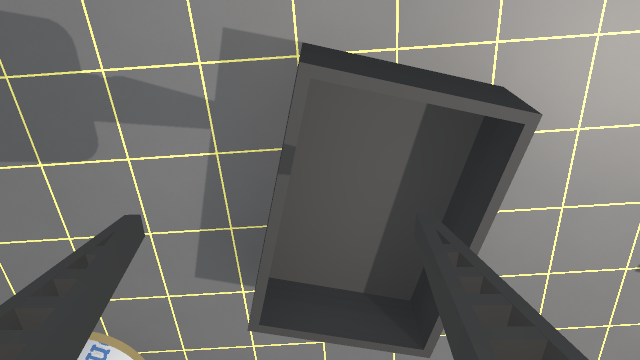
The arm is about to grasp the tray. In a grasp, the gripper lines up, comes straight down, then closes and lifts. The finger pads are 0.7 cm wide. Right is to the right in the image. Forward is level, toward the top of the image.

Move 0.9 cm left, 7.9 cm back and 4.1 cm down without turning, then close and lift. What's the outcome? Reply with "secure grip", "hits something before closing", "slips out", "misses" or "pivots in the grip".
hits something before closing

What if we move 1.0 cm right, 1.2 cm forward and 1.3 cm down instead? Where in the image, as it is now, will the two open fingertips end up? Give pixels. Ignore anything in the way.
(185, 165) and (443, 164)

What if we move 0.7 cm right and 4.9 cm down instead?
(207, 151) and (406, 151)

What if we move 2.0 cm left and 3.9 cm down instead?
(123, 164) and (334, 163)

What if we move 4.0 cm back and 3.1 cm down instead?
(191, 270) and (387, 269)

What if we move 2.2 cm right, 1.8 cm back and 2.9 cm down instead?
(245, 223) and (456, 222)
